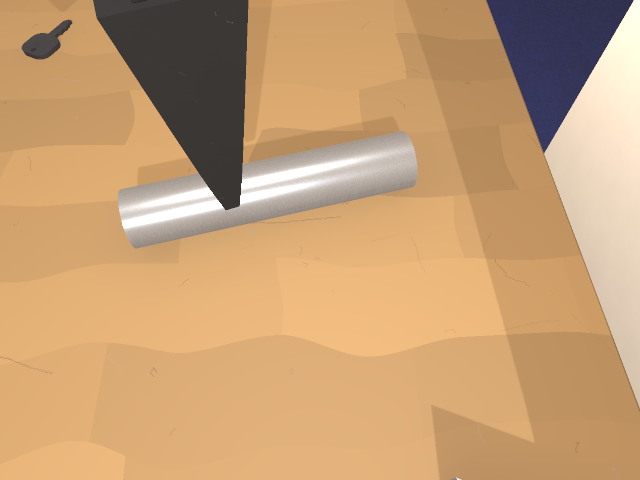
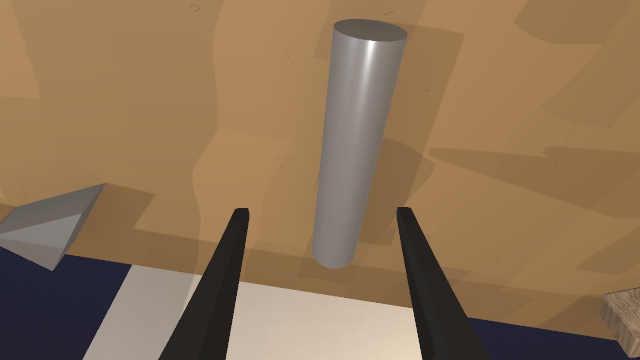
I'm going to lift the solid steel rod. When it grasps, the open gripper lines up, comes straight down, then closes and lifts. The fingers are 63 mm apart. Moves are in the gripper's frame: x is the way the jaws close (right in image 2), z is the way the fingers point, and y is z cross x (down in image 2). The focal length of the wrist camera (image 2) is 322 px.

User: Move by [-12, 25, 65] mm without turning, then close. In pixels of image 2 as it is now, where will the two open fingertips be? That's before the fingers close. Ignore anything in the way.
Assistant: [253, 164] and [353, 163]

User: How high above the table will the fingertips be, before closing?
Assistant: 15 mm

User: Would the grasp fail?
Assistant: Yes
